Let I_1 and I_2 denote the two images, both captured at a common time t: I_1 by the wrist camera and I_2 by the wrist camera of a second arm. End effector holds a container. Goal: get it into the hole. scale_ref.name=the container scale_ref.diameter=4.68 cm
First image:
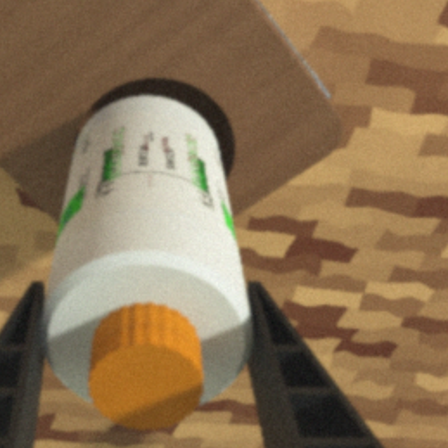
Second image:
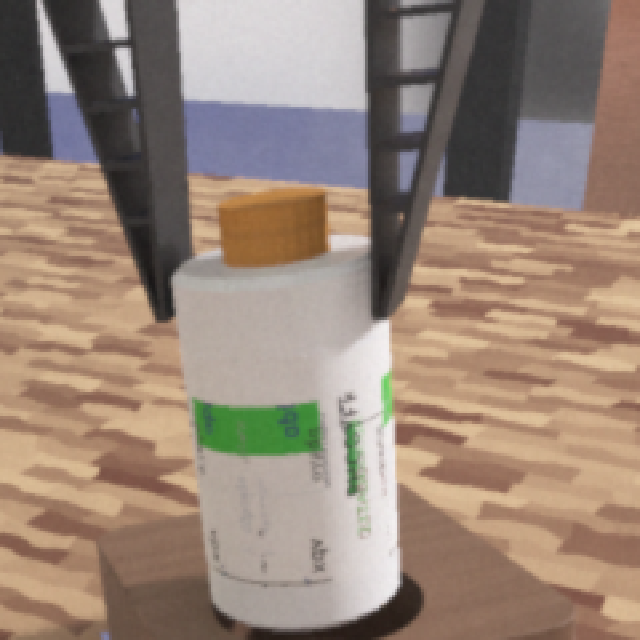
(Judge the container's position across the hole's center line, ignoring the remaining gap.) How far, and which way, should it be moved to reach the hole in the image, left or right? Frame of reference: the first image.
2.9 mm right

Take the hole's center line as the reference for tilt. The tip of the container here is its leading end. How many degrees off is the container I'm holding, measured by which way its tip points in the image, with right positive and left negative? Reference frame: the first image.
1.9°
